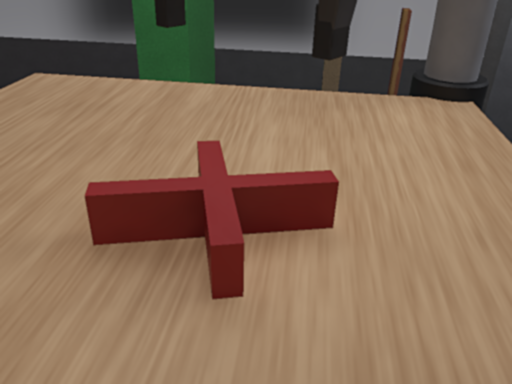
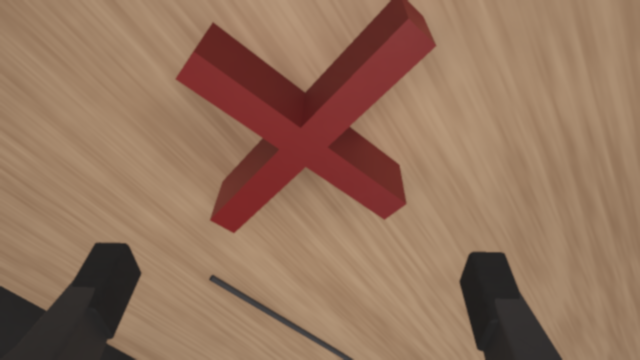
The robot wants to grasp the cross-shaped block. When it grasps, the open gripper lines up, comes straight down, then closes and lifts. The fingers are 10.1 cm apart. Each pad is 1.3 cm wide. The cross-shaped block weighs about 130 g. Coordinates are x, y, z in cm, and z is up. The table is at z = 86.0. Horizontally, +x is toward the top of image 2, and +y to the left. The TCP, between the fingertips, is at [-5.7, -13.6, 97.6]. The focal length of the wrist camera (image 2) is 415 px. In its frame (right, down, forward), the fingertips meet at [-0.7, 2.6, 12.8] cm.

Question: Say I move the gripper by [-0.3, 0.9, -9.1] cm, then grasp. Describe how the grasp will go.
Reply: It's held firmly, and lifts cleanly.
